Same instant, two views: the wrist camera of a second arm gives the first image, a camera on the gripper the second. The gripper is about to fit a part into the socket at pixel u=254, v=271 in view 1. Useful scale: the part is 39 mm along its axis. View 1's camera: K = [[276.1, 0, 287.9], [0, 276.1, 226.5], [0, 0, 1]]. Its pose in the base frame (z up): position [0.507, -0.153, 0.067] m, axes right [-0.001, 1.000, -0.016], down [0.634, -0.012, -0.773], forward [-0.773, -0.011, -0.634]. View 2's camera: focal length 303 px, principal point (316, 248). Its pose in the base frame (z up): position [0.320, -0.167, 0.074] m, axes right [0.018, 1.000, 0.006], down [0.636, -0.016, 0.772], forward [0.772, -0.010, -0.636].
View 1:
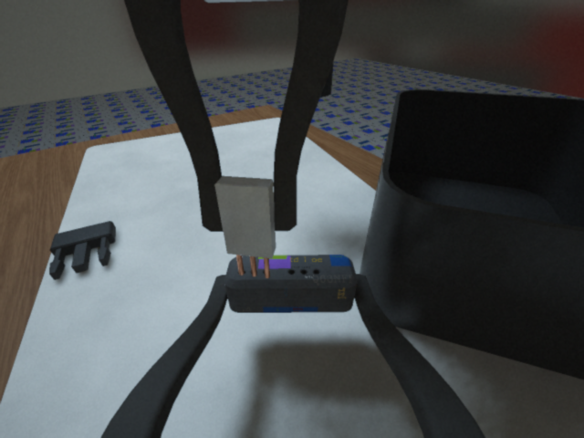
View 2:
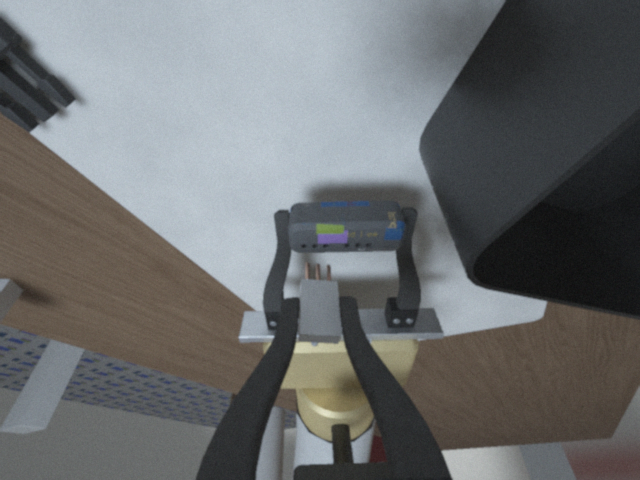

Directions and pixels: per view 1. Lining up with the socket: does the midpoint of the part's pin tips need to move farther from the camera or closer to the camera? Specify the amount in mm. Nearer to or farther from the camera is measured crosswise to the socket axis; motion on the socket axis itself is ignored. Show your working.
View 1: tip at (254, 274), socket at (254, 271)
View 2: tip at (318, 264), socket at (315, 246)
Let g be the gap along the axis, d the offset away from view 1's camera, and s the offset to the right in view 1
s ≈ 0.0 mm
In view 1 it looks -1.1 mm out along the axis: 0.73 g + 0.69 d = -1.1
In view 2 it looks 8.8 mm out along the axis: 0.71 g - 0.69 d - 0.13 s = 8.8
Solving: g = 5.3 mm, d = -7.3 mm
=> 7.3 mm farther

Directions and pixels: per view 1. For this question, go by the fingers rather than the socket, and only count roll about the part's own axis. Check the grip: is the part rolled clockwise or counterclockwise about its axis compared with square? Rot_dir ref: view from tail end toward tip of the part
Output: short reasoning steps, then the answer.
Across its tip, its midline runs from (239, 273) to (269, 276)
Square in the fingers, that would run from (238, 274) to (270, 274)
So it's rolled about 10° clockwise
=> Clockwise

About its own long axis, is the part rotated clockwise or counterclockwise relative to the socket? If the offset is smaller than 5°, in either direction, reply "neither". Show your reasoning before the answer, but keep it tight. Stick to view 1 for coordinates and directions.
Across its tip, its midline runs from (239, 273) to (269, 276)
Matched to the socket, that would run from (238, 274) to (270, 274)
So it's rolled about 10° clockwise
=> Clockwise

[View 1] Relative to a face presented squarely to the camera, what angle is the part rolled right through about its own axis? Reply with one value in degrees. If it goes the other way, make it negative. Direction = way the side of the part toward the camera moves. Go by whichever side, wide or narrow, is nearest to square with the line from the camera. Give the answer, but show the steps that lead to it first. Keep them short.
Across its tip, its midline runs from (239, 273) to (269, 276)
Square to the camera, that would run from (238, 276) to (270, 272)
So it's rolled about 20° left
=> -20
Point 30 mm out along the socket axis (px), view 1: (247, 209)
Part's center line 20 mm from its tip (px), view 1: (249, 231)
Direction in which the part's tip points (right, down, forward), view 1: [0.01, 0.82, 0.57]
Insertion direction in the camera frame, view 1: [0.01, 0.82, 0.57]
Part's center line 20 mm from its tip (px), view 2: (318, 299)
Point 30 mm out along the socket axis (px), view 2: (315, 299)
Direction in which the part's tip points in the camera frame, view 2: [-0.01, -0.72, 0.70]
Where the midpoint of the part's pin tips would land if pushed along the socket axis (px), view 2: (318, 256)
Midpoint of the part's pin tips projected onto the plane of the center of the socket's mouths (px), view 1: (255, 284)

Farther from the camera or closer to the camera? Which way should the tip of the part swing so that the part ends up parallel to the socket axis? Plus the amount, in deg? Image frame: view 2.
0°
